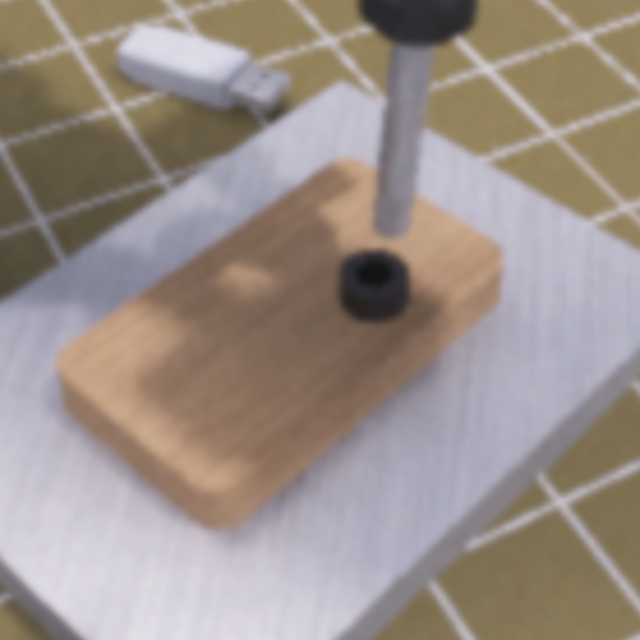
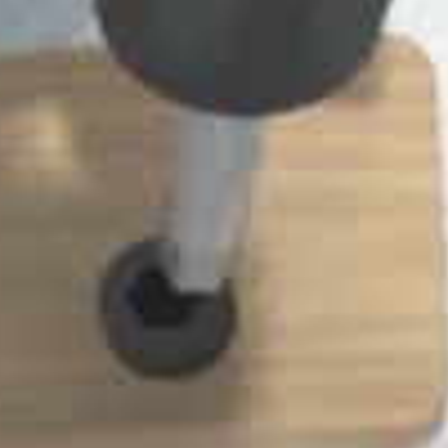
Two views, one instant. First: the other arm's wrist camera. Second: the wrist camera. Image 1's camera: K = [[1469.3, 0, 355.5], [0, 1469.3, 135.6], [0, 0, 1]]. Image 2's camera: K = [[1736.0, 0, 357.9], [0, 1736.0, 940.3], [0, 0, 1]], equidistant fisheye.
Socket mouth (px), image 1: [374, 273]
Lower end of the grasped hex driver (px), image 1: [390, 230]
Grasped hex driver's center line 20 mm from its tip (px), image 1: [400, 146]
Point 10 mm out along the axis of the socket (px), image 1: [375, 237]
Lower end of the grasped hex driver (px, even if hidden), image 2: [197, 262]
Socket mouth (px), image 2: [164, 296]
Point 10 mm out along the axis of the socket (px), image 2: [155, 259]
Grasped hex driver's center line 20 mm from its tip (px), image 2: [212, 171]
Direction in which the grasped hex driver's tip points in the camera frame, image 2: [-0.15, 0.04, 0.99]
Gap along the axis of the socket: 9 mm
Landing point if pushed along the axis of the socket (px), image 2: [204, 295]
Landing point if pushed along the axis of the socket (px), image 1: [389, 262]
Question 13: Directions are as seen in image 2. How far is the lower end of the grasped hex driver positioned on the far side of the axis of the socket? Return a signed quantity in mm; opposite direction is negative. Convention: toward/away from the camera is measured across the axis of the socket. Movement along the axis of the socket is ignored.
-1
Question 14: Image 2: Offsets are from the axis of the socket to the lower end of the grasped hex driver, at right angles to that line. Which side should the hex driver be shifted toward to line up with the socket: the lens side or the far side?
the far side
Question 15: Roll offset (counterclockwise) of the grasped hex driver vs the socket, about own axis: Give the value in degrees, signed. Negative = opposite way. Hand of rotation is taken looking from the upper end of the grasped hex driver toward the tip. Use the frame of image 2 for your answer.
-3
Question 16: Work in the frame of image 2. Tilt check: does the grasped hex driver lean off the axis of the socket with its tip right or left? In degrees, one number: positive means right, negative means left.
-8
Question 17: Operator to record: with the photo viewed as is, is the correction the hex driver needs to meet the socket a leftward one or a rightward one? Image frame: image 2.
Leftward
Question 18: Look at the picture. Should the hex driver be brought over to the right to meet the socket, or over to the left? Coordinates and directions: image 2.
left
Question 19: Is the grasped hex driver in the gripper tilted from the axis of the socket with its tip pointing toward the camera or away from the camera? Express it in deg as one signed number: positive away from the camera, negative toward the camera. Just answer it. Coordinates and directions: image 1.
-7
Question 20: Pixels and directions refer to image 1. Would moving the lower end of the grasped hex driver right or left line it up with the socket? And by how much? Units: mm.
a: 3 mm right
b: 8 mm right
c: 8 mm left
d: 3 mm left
d
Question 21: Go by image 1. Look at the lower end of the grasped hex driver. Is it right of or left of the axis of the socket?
Right
